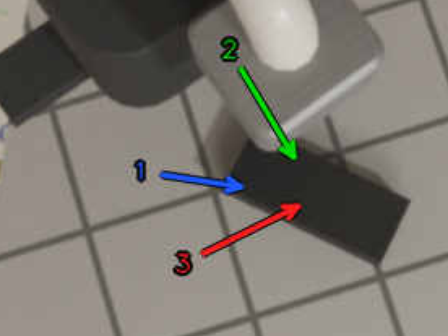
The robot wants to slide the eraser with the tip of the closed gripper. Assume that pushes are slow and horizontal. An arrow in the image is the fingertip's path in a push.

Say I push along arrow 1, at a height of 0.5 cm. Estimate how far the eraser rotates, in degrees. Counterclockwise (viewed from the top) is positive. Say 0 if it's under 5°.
0
